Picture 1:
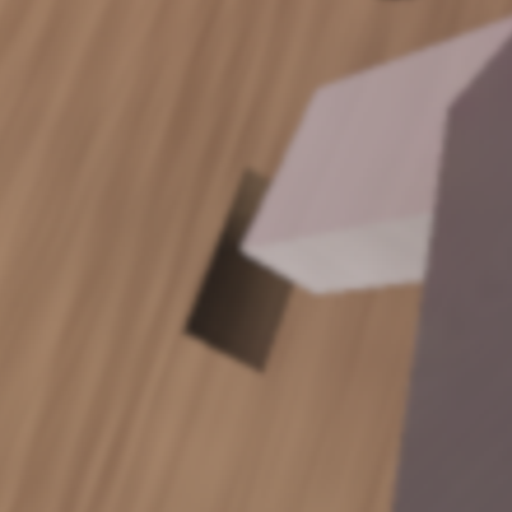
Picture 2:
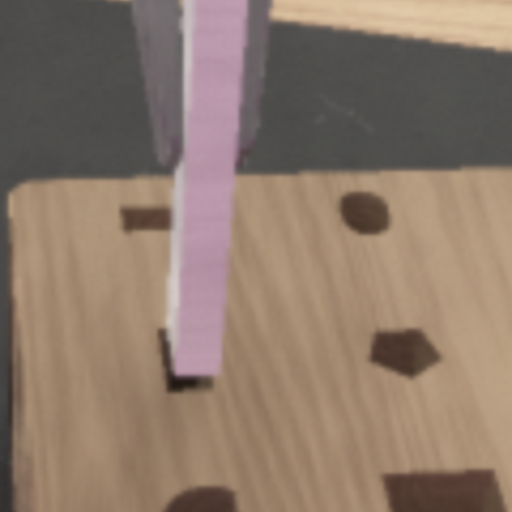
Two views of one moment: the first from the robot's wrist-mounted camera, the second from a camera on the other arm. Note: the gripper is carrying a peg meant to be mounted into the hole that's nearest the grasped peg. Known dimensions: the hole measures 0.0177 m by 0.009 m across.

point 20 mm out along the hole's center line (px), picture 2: (193, 277)
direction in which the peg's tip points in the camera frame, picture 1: [-0.44, 0.23, 0.87]
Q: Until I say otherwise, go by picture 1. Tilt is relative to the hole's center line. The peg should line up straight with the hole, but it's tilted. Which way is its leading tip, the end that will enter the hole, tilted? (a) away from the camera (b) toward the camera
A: a
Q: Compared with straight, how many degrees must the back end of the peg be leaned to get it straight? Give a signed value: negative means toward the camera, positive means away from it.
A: +6°
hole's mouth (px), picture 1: (254, 268)
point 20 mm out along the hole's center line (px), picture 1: (358, 223)
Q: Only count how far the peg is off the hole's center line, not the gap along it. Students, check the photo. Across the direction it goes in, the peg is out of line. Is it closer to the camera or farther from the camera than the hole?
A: Farther
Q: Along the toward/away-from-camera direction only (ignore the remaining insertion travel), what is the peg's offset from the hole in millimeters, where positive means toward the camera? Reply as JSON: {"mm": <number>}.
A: {"mm": -4.7}
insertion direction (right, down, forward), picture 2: [-0.03, 0.65, 0.76]
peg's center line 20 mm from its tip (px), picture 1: (418, 164)
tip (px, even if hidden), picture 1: (313, 190)
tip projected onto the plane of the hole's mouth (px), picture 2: (189, 382)
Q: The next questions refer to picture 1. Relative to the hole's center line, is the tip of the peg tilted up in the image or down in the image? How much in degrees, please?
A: up, 5°
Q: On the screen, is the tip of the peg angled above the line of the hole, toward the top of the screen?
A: Yes
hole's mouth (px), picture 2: (185, 358)
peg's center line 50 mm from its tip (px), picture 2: (208, 102)
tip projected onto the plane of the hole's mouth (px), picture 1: (274, 209)
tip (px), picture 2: (192, 350)
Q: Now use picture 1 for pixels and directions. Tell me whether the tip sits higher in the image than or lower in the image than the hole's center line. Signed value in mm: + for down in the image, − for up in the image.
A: -4.3
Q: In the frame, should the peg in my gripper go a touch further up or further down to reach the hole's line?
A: down
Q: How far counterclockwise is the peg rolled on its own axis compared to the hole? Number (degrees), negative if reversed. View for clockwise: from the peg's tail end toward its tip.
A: -2
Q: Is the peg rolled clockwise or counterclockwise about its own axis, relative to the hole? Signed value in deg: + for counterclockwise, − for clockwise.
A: -2
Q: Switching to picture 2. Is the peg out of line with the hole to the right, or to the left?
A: right
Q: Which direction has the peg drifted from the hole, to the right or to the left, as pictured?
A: It has drifted to the right.
